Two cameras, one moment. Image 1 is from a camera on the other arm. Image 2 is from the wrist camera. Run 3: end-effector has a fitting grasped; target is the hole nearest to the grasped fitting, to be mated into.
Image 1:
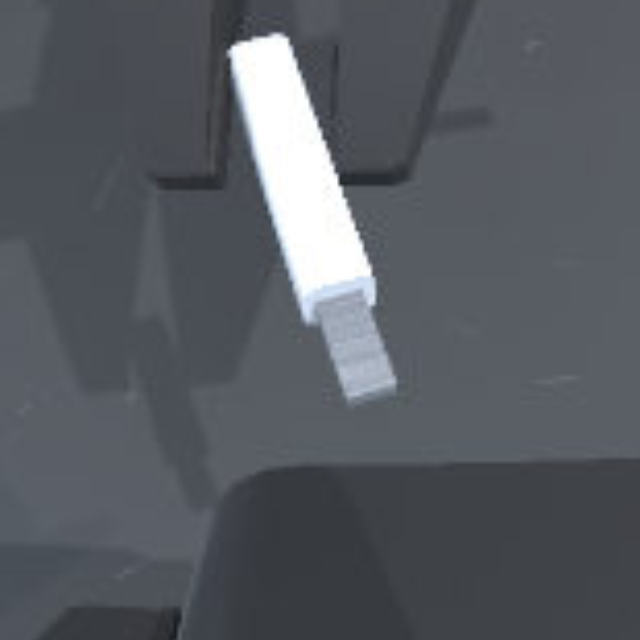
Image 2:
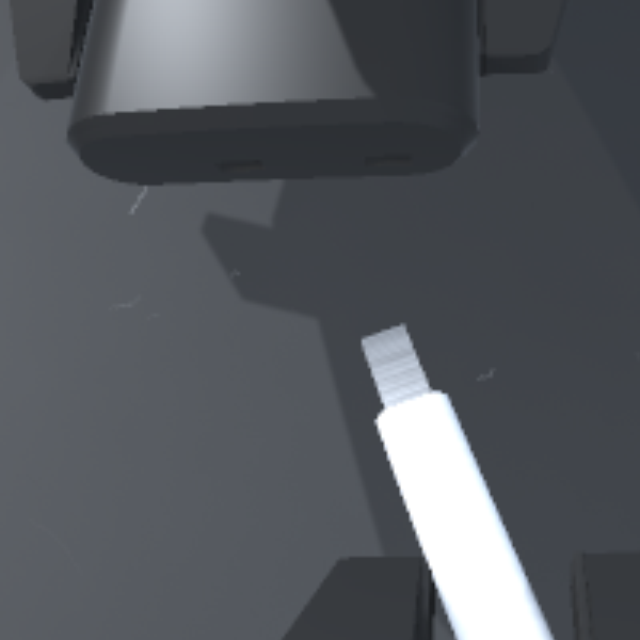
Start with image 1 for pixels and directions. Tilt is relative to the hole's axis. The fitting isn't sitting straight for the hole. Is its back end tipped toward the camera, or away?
Toward
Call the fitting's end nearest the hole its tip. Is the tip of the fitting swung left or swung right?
It's swung right.
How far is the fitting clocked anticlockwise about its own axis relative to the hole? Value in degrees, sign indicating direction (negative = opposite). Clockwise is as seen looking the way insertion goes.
0.9
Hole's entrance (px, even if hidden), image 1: x=349, y=555
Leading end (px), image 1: x=372, y=395
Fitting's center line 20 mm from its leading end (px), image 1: x=312, y=222
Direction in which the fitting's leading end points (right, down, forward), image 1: [0.36, 0.77, -0.52]
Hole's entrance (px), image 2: x=387, y=160
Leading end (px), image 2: x=383, y=336
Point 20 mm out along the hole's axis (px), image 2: x=383, y=342
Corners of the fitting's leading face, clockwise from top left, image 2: x=360, y=339, x=403, y=323, x=406, y=334, x=363, y=349
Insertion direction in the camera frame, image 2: [-0.02, -0.96, 0.28]
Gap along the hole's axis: 19 mm
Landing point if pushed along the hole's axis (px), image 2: x=386, y=160
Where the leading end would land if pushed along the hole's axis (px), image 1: x=350, y=555
